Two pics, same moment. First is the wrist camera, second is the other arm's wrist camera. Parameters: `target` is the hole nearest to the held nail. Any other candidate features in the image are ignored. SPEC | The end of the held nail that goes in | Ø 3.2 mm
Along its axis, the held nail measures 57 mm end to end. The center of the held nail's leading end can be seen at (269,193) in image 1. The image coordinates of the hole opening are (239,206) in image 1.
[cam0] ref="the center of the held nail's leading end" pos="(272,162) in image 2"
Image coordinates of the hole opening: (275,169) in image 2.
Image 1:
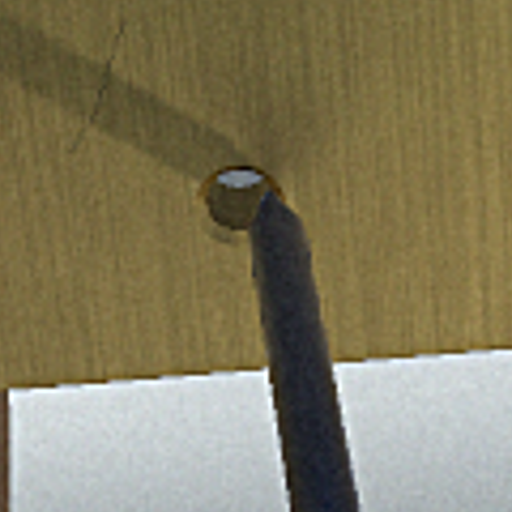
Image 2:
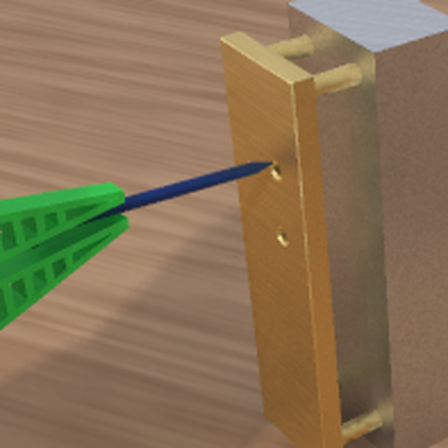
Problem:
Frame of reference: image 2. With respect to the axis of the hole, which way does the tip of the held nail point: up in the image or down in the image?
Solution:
Down
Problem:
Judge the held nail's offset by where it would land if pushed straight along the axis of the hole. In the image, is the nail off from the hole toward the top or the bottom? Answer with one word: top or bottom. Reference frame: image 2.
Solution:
top
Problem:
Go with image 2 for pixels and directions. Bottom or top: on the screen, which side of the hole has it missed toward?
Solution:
top
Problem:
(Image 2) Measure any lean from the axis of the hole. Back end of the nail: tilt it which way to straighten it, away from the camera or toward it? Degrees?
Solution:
Away from the camera, 2°
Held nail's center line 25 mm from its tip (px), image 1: (314,446)
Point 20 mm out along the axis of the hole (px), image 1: (243,404)
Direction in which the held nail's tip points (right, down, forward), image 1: [-0.07, -0.52, 0.85]
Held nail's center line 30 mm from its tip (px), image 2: (151,197)
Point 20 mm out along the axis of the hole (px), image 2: (196,197)
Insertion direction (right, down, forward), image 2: [0.75, -0.34, 0.57]
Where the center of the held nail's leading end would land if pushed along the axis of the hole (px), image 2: (273,162)
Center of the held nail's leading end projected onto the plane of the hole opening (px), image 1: (269,192)
